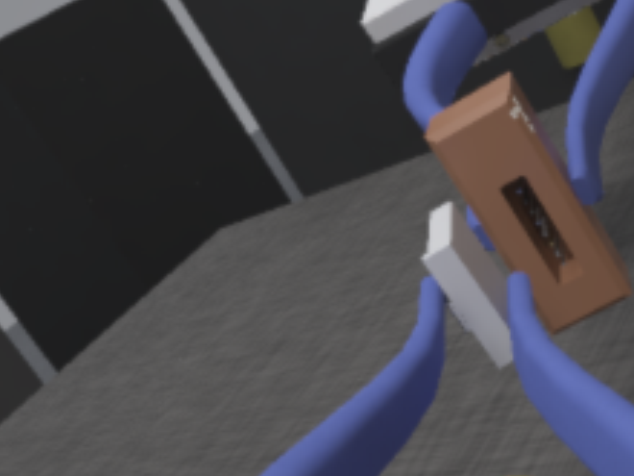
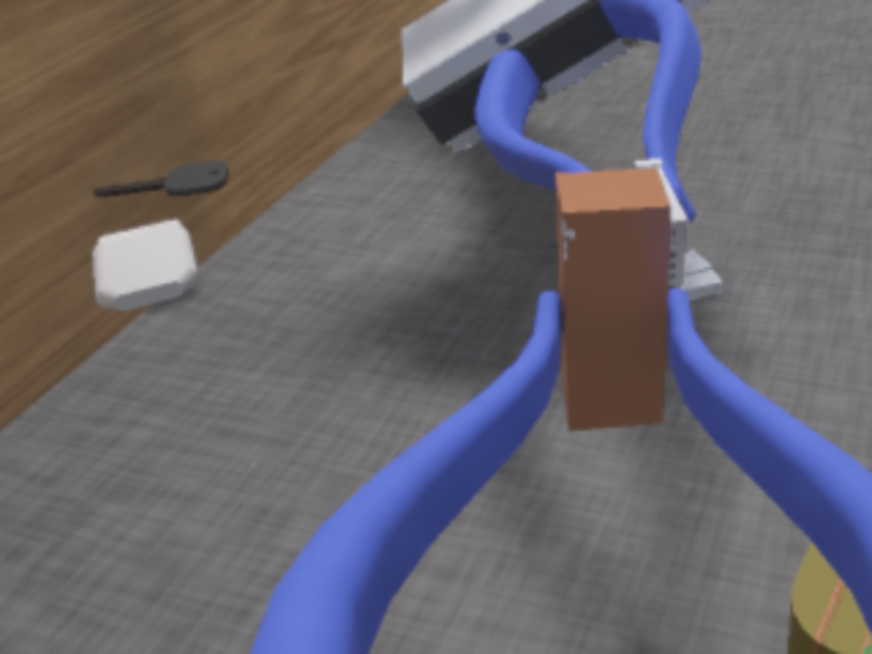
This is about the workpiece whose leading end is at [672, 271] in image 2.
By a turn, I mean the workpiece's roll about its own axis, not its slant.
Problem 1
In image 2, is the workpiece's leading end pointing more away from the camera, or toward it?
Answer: toward
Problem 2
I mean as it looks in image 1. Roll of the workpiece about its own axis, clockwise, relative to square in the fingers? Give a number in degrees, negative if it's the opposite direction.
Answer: -30.5
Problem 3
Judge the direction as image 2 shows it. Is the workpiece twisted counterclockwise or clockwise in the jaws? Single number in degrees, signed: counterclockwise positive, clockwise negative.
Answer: -30.5
